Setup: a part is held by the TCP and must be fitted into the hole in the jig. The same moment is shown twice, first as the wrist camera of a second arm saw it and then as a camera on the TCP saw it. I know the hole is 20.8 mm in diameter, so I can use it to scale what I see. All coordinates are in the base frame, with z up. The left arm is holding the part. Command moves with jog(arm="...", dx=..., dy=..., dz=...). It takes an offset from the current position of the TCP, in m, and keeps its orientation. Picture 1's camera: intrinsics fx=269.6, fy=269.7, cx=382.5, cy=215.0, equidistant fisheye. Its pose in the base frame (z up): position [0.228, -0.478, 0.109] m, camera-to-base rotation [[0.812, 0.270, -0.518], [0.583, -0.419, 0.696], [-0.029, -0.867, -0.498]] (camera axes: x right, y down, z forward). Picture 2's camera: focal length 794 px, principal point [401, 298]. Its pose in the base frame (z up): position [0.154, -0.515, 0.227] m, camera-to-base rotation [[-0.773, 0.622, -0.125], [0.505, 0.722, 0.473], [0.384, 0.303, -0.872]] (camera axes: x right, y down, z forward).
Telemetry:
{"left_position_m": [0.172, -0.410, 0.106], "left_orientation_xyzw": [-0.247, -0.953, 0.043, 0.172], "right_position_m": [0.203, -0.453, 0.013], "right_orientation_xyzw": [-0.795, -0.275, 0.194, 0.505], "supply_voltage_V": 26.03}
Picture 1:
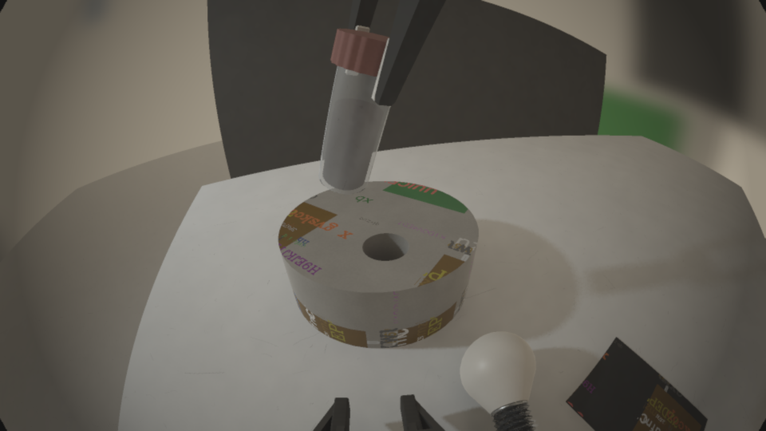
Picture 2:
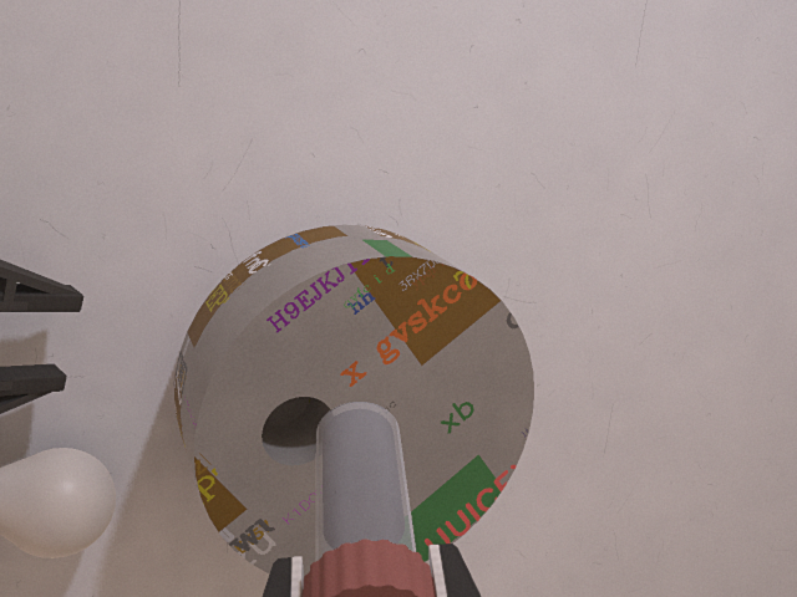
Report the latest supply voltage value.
26.03 V
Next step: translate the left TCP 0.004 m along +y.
jog(arm="left", dx=0.000, dy=0.004, dz=0.000)
